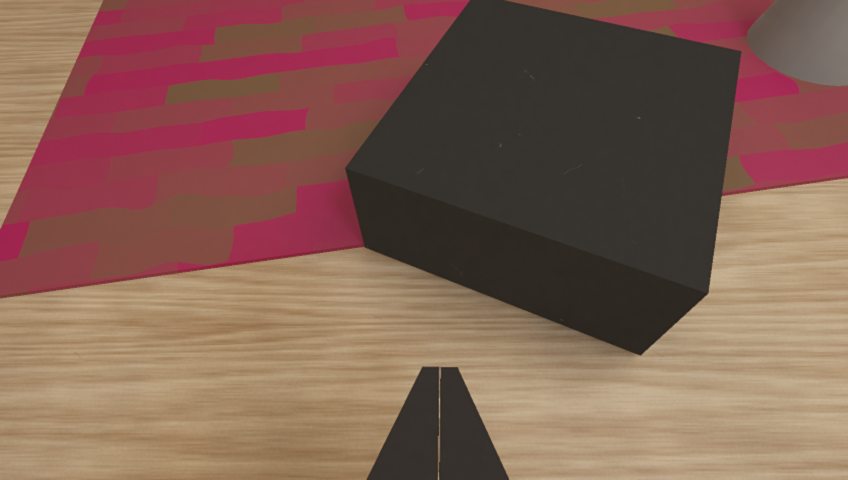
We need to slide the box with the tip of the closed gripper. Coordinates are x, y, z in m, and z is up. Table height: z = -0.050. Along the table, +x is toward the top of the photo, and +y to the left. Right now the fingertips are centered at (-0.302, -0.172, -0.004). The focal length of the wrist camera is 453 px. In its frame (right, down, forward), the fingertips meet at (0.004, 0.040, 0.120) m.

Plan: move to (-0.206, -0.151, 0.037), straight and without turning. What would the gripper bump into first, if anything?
Nothing
